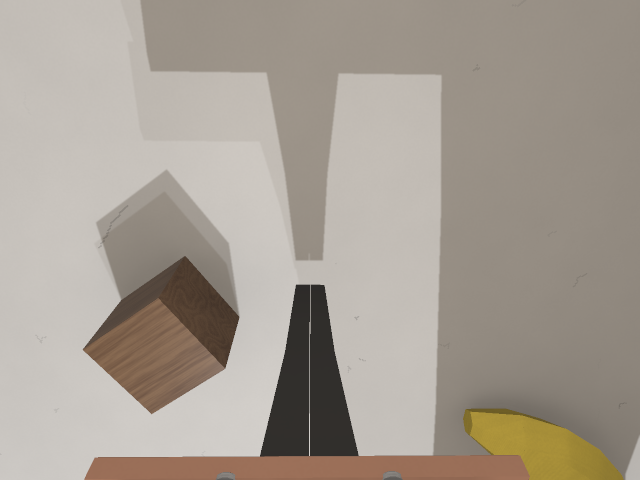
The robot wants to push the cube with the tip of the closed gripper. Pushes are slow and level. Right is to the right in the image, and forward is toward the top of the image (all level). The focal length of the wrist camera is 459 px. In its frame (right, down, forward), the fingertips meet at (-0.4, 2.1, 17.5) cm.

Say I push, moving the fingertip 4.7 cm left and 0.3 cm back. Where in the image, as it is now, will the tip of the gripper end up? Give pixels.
(188, 302)

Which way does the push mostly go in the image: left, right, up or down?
left

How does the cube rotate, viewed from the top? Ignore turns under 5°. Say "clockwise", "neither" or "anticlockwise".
anticlockwise
